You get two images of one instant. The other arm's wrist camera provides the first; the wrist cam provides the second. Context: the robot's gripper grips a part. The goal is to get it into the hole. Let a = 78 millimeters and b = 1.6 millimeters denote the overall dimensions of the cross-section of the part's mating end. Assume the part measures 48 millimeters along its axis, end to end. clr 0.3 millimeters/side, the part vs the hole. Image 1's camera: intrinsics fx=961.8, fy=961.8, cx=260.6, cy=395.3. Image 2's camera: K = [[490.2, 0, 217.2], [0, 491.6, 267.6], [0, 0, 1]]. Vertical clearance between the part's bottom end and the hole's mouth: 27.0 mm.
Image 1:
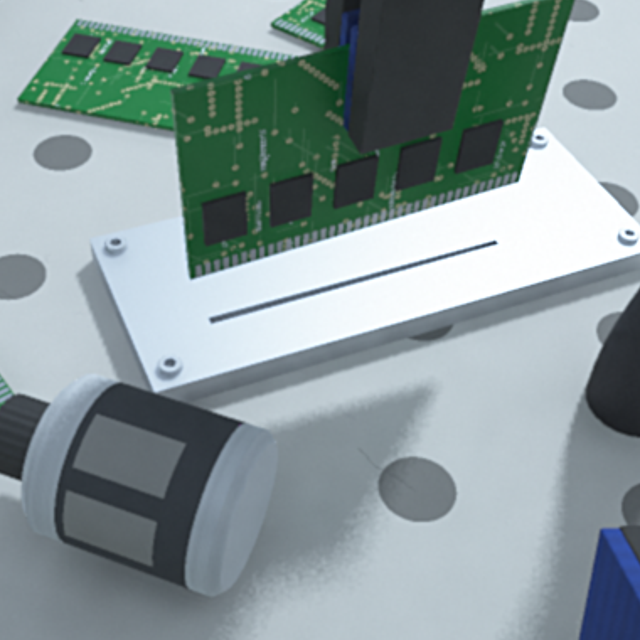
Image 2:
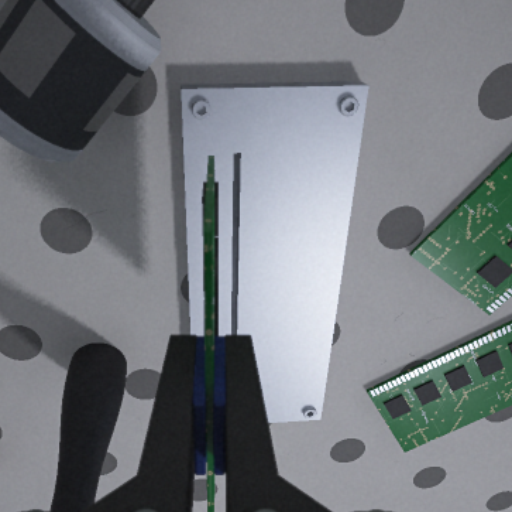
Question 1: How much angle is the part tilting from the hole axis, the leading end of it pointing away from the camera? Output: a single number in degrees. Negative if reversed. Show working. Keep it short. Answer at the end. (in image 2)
If it were straight, the part would be seen about 33° from end-on
It's seen about 30° from end-on
Its tail end leans 33 - 30 = 3° towards the camera, so its leading end points away from the camera
=> 3

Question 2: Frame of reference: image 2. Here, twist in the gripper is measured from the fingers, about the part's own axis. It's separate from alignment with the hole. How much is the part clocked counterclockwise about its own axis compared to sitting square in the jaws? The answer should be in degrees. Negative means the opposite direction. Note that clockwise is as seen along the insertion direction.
0

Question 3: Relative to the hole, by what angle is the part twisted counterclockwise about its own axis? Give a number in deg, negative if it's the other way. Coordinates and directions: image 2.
0

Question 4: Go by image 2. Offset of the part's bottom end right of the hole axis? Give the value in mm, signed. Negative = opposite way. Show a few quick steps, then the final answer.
Leading end at [212, 292], hole at [235, 266]
Gap along the axis ≈ 27.0 mm
Pushed straight in, it lands at [206, 247]
Its miss has a component of 25.1 px left
Scale that way ≈ 2.97 px/mm
Offset = 25.1 / 2.97 = 8.5 mm
=> -8.5

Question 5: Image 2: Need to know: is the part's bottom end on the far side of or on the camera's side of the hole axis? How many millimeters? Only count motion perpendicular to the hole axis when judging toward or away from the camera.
9.1 mm to the camera's side
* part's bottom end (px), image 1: [359, 227]
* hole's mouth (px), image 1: [359, 279]
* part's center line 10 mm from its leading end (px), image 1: [363, 194]
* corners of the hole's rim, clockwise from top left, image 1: [211, 316], [492, 239], [496, 245], [215, 323]
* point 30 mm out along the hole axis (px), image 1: [373, 181]
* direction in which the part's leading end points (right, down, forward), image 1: [0.00, 0.55, 0.83]
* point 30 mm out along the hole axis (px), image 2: [247, 318]
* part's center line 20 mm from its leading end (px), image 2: [211, 332]
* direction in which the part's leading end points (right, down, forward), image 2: [0.00, -0.46, 0.89]
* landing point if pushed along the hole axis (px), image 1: [348, 314]
